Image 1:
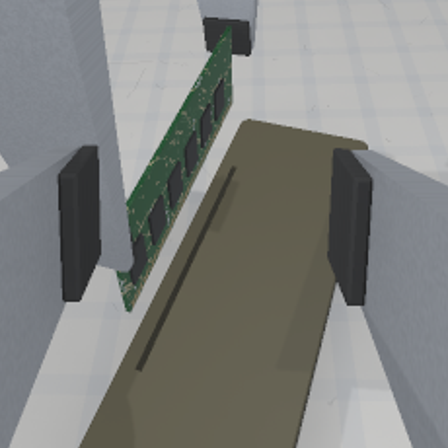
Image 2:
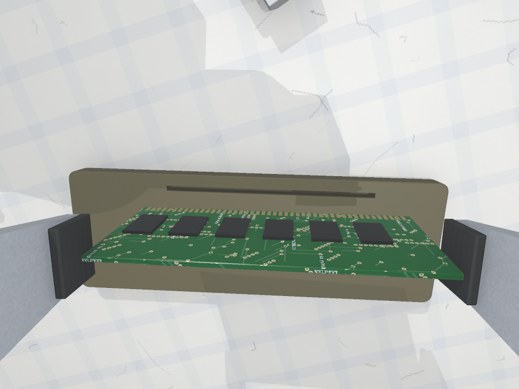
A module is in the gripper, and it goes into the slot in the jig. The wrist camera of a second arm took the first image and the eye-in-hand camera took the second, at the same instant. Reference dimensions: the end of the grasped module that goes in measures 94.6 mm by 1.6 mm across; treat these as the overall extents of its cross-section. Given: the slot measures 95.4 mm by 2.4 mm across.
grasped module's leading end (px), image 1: (187, 191)
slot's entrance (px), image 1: (193, 253)
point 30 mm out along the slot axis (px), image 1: (186, 200)
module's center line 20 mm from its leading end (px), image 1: (184, 152)
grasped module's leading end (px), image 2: (273, 213)
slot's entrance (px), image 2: (269, 191)
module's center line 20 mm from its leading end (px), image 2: (269, 236)
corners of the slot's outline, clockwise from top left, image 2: (170, 185), (371, 192), (371, 198), (170, 190)
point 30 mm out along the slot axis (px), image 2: (267, 211)
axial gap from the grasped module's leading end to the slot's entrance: 0.0324 m
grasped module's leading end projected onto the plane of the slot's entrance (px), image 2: (274, 191)
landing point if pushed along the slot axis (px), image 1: (195, 248)

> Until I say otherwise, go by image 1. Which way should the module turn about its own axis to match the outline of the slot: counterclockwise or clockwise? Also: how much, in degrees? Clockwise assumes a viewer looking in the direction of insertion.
clockwise, 1°

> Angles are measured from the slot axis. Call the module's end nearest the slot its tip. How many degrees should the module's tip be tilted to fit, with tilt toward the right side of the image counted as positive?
2°

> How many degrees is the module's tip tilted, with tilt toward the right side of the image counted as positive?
-2°

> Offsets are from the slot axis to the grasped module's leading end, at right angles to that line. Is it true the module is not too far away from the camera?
No

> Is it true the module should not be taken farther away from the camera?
Yes

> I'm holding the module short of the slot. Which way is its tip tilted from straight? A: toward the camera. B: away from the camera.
B

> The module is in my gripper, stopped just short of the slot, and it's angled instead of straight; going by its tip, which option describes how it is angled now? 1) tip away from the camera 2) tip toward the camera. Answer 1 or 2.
1

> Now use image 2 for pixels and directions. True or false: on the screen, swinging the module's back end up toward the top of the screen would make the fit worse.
False

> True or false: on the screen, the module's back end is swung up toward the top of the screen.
False
